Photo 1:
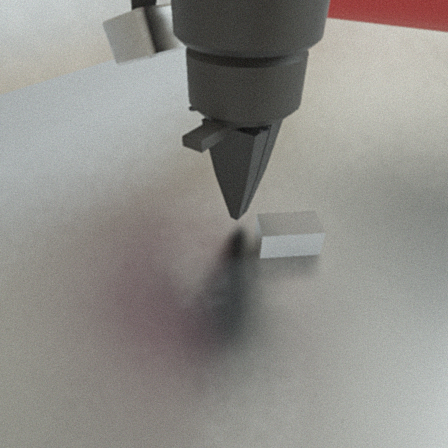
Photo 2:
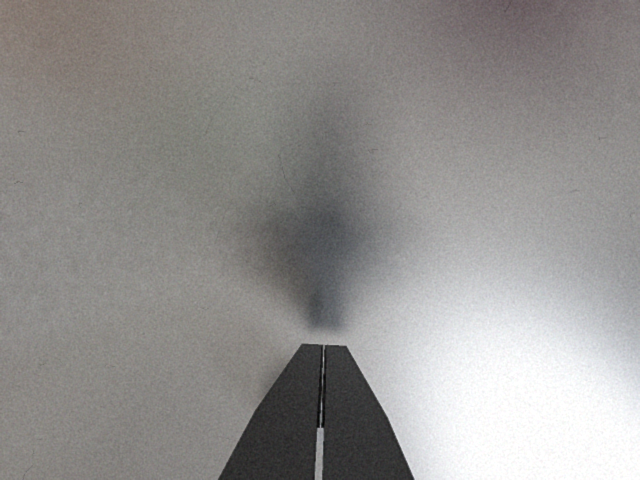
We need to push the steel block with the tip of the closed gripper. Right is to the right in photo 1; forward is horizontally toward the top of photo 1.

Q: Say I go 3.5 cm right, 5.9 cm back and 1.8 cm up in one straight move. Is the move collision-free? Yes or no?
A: No
